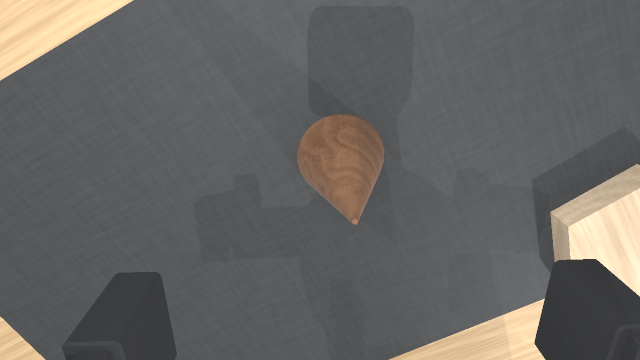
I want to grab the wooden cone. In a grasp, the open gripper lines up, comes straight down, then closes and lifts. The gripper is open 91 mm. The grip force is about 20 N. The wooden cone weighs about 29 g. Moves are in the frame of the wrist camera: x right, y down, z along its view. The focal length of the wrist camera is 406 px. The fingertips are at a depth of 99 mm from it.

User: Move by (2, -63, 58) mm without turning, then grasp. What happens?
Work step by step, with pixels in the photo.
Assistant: Open fingertips: (231, 100) and (467, 95)
Their height above the table: 56 mm
Way in: clear.
Between the pads: nothing. They close 25 mm to the side of it.
Answer: The fingers miss it, and close on air.
